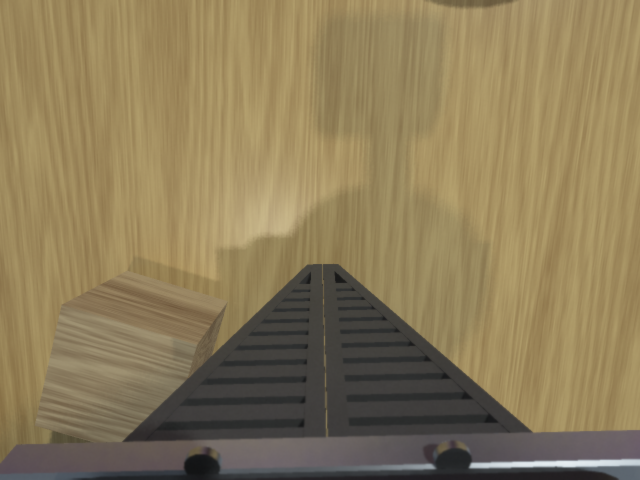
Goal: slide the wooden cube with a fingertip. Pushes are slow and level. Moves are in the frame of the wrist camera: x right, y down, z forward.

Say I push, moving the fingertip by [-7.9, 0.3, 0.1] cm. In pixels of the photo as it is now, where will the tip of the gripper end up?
[82, 286]

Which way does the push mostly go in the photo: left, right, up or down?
left

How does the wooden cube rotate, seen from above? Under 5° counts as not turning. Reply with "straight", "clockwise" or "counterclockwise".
counterclockwise
